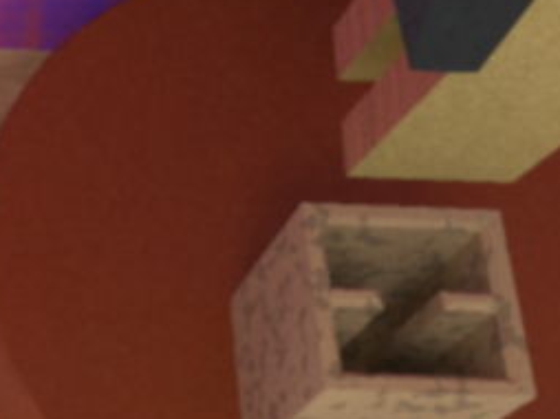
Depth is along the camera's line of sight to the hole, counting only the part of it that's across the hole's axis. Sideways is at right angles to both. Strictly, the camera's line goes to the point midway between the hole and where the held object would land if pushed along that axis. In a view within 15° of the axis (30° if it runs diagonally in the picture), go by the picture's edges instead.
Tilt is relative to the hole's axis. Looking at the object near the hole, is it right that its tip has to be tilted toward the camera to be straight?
Yes
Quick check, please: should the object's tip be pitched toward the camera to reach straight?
Yes
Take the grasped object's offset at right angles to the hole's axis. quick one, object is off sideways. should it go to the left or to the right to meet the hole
to the right
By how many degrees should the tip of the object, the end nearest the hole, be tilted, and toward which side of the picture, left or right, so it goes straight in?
4° to the right
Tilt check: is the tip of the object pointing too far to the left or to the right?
left
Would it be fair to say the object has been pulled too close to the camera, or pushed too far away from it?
pushed
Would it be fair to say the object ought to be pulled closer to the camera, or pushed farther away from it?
pulled
